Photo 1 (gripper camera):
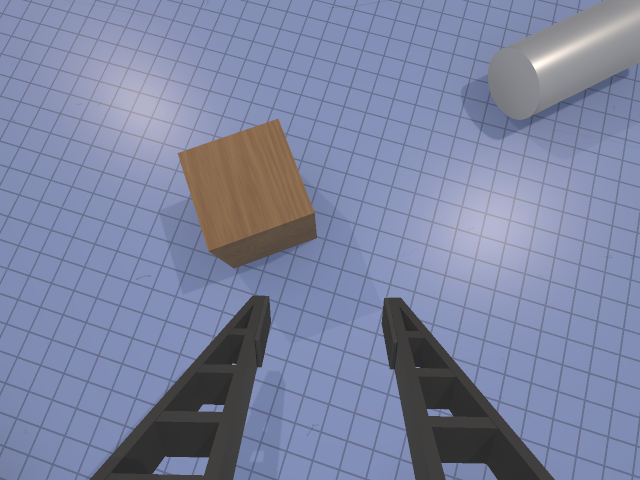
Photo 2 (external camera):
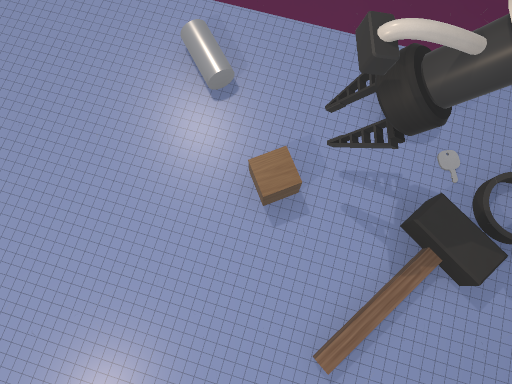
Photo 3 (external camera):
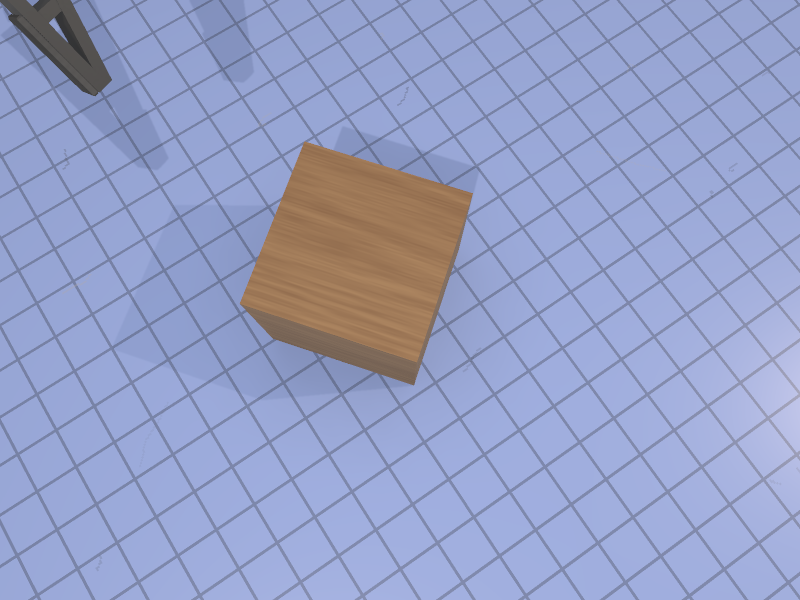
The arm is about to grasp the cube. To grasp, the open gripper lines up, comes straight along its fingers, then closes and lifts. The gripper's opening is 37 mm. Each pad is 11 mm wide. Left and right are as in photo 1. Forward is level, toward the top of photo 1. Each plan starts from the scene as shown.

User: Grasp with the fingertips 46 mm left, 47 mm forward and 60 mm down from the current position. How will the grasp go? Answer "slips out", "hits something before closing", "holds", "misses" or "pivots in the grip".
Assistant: hits something before closing

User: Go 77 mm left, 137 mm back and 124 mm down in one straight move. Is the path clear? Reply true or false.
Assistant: false

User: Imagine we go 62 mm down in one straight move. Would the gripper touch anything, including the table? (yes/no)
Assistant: no
